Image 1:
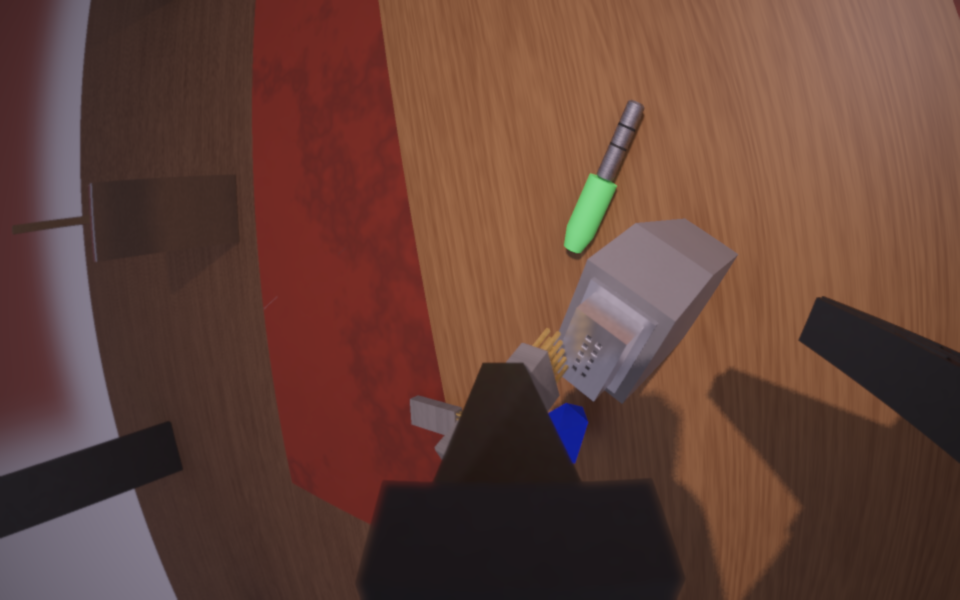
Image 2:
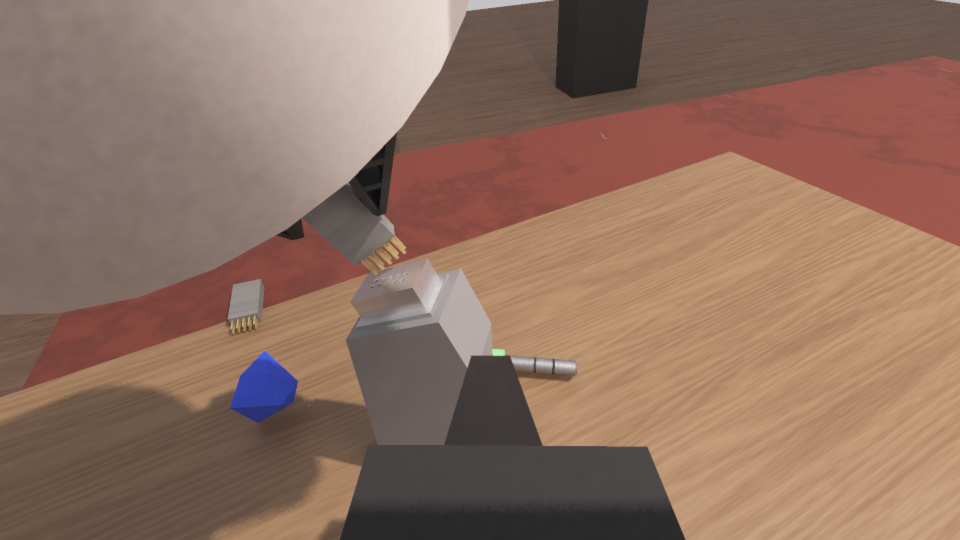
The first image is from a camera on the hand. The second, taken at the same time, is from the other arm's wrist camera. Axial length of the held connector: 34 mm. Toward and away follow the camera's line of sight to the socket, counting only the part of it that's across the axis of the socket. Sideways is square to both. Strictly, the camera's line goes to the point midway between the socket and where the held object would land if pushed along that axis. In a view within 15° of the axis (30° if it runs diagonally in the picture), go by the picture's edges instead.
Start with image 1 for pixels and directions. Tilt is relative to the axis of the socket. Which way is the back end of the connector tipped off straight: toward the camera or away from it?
The back end is tipped away from the camera.

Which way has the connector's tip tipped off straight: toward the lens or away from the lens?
Toward the lens, by 8°.

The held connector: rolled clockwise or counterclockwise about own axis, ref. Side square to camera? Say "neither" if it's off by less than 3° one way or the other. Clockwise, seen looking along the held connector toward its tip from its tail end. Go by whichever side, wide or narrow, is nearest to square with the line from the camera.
Counterclockwise

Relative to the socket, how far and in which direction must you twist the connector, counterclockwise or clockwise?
Twist it 23° clockwise.

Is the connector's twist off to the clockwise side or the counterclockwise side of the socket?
counterclockwise

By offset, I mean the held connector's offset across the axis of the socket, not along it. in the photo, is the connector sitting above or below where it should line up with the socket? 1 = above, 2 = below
1

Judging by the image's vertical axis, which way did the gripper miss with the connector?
Up

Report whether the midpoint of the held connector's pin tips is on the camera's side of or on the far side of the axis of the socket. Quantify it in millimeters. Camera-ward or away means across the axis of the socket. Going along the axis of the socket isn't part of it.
Far side, 2 mm

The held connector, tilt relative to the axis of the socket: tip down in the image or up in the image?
Up

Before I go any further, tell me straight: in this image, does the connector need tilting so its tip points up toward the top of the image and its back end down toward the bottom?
No
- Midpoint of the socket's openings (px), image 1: (585, 357)
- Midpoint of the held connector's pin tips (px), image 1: (558, 348)
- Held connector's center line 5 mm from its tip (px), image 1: (545, 365)
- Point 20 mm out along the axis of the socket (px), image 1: (526, 414)
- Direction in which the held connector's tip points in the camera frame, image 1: [0.59, -0.64, 0.50]
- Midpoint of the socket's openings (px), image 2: (388, 280)
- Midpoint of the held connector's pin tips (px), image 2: (390, 261)
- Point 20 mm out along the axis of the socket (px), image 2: (348, 218)
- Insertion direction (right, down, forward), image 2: [0.41, 0.77, 0.48]
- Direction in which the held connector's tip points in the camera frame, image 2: [0.58, 0.64, 0.50]
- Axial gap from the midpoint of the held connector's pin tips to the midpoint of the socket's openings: 2 mm
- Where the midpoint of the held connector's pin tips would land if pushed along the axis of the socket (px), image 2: (394, 267)
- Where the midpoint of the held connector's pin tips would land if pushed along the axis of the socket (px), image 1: (564, 342)
